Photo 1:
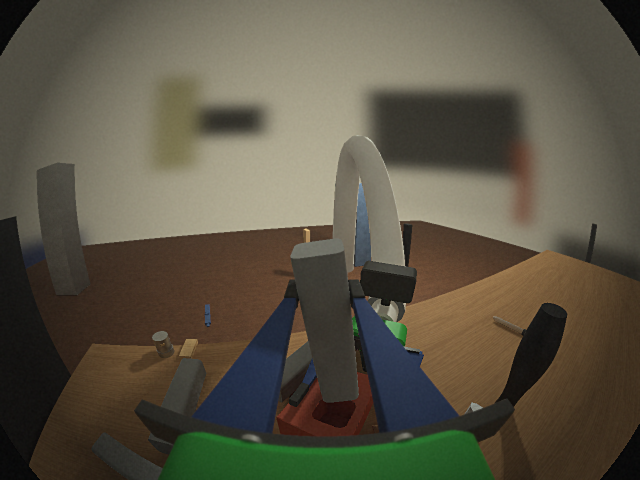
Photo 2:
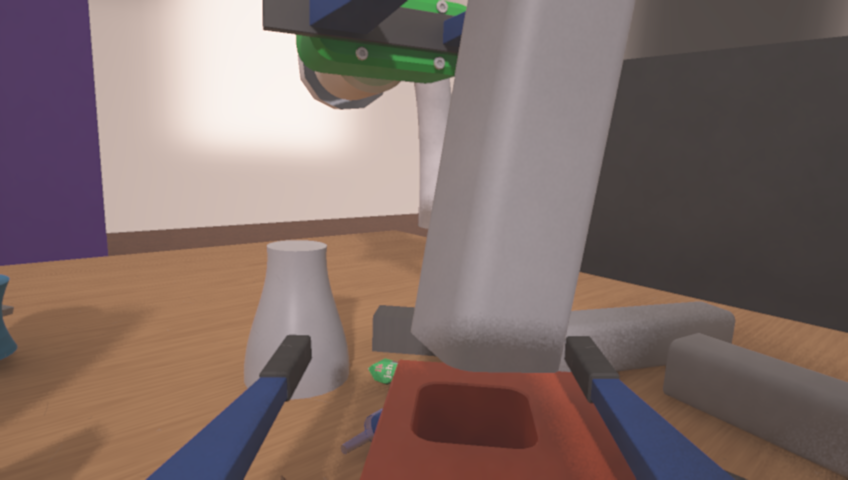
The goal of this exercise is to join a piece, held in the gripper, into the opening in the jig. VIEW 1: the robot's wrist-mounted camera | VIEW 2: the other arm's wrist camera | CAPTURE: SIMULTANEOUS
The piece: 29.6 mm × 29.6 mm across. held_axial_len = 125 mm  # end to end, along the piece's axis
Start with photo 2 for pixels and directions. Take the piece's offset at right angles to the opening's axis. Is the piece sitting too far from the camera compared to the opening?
No

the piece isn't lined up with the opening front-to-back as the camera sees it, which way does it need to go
back, away from the camera

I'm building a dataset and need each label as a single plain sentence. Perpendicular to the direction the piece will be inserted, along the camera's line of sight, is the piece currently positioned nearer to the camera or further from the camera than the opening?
It is positioned nearer to the camera.

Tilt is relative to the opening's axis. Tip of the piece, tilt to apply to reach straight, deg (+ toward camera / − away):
-5°

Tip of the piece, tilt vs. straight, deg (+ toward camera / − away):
5°

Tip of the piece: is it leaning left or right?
Left.

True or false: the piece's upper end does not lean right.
false

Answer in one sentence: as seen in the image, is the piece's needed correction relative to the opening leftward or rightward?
Its needed correction is leftward.
